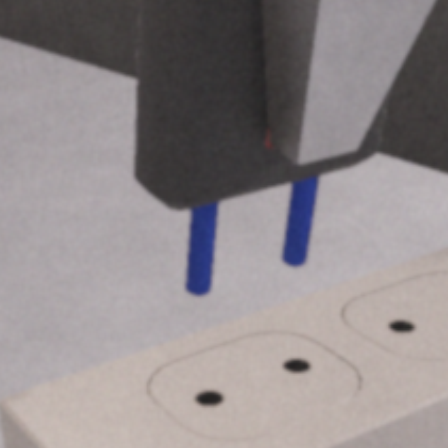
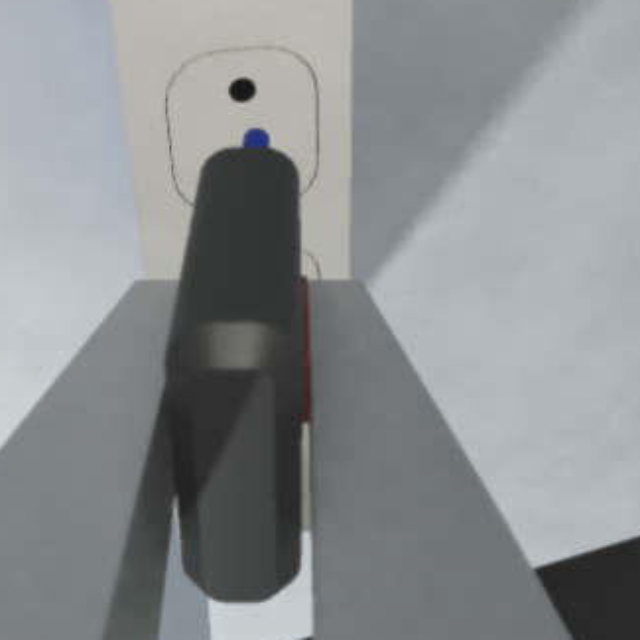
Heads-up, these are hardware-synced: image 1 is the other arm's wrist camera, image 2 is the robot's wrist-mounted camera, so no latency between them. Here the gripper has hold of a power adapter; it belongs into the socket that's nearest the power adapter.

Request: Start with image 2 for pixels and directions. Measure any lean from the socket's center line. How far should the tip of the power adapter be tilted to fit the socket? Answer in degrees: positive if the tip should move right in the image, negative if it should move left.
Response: -10°
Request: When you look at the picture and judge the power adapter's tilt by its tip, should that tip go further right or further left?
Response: The tip should go further left.
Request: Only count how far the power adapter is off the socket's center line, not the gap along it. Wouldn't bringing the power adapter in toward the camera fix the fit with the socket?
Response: No
